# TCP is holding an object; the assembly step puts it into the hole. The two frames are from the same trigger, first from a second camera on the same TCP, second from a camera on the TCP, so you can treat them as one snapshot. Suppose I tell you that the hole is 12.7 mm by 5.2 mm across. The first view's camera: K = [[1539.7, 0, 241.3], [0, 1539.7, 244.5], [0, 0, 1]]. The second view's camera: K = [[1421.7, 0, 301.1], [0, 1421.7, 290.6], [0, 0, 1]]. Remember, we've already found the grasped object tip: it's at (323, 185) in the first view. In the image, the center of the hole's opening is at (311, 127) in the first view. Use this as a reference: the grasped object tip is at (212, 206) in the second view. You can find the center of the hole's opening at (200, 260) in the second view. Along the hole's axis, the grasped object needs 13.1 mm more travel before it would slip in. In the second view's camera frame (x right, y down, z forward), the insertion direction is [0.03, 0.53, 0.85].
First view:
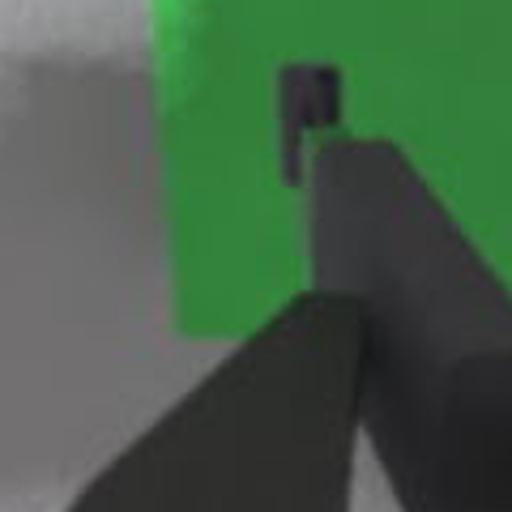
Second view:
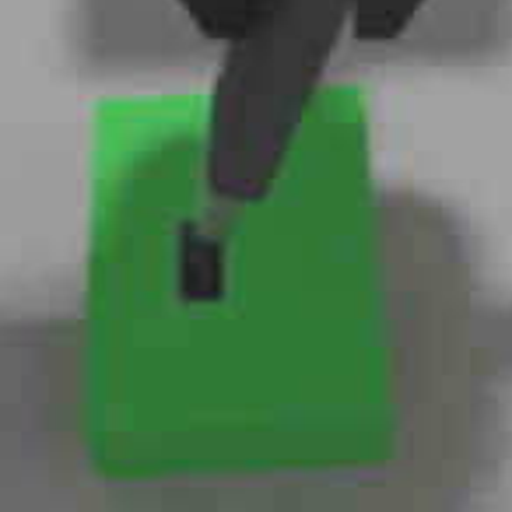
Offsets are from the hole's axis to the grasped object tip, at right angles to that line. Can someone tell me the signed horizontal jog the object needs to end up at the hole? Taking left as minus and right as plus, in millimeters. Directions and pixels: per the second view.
-3 mm
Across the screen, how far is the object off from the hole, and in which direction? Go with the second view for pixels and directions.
3 mm to the right
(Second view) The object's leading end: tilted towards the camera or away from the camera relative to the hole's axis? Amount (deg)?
Towards, 2 deg
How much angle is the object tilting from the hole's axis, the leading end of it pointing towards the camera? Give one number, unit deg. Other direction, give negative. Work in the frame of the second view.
2
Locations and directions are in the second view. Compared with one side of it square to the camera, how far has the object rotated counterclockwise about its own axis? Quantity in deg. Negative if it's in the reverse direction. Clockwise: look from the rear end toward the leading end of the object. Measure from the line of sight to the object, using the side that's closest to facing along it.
15
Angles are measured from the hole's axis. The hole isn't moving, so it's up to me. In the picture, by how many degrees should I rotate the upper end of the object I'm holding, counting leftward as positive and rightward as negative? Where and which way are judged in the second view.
20°
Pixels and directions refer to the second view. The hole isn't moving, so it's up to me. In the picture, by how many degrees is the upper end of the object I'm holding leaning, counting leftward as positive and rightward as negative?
-20°
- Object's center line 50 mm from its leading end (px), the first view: (490, 463)
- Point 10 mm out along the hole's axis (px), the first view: (297, 169)
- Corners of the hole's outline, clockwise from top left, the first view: (283, 68), (335, 69), (337, 183), (287, 182)
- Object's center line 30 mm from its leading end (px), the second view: (277, 47)
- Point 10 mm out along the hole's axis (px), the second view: (193, 220)
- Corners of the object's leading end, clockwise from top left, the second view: (197, 169), (229, 175), (228, 244), (194, 238)
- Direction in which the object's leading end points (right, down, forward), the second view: [-0.30, 0.58, 0.76]
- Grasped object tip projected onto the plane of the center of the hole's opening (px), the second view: (220, 259)
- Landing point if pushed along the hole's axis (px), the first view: (339, 128)
